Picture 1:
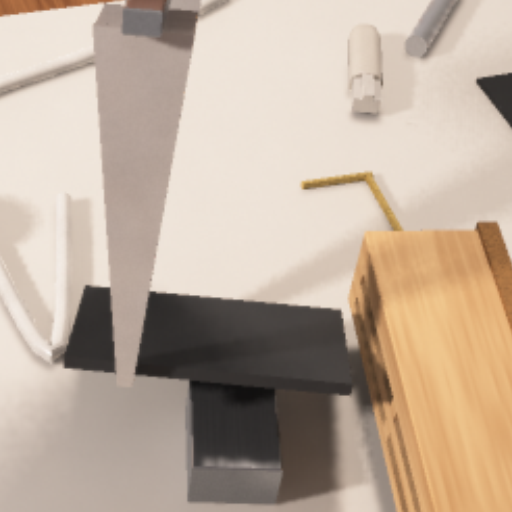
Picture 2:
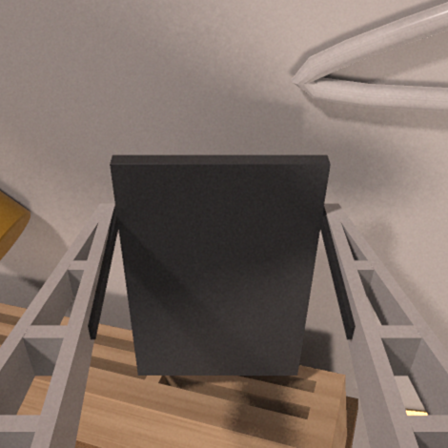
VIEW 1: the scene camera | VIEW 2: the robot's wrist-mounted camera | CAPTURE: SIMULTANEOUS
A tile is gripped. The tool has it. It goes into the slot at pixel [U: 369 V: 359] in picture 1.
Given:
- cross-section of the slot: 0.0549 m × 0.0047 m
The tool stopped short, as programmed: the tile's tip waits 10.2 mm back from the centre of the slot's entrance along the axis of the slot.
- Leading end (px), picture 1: (345, 350)
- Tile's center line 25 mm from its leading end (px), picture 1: (268, 342)
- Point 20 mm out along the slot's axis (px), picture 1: (309, 360)
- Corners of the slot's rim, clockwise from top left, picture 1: (357, 295), (386, 418), (383, 428), (354, 305)
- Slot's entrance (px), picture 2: (239, 370)
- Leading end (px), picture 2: (217, 370)
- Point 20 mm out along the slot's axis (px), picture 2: (232, 333)
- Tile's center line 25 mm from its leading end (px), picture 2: (218, 323)
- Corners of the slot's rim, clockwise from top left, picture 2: (174, 350), (316, 381), (313, 392), (169, 360)
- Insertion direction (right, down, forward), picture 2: [0.15, 0.83, 0.54]
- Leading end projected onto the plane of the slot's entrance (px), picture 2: (221, 388)
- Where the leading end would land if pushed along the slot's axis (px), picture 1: (377, 349)
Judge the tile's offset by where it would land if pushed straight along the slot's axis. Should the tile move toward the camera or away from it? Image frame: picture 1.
away
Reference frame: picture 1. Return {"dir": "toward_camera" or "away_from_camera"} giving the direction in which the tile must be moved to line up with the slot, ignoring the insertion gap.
{"dir": "away_from_camera"}
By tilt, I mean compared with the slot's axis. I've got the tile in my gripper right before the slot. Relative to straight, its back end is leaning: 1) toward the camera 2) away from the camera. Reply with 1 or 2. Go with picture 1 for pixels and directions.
2
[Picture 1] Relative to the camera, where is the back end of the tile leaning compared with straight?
Away from the camera
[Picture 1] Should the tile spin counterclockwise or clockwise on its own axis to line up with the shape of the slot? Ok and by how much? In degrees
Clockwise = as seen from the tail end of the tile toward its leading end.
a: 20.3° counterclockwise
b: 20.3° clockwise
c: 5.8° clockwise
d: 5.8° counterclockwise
b
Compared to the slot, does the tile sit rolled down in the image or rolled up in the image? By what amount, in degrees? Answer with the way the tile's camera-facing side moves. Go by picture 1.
20.3° up
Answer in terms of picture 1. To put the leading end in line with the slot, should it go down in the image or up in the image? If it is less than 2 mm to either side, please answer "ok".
Down
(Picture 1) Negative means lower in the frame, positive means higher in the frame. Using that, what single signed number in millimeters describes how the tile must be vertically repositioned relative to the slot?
-3.0 mm
